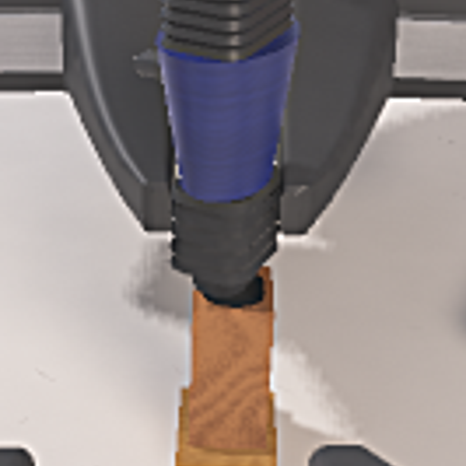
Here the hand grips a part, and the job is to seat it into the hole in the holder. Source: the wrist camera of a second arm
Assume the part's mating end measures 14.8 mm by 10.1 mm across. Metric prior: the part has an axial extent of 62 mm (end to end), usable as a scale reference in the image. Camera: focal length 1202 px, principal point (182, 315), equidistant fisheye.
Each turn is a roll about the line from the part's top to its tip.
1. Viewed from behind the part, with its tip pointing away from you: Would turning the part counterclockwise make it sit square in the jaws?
Yes
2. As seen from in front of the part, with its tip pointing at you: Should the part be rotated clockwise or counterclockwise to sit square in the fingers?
Clockwise
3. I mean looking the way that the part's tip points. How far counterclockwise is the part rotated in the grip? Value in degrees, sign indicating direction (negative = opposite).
-27
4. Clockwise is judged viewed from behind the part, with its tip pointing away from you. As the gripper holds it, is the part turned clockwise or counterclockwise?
Clockwise
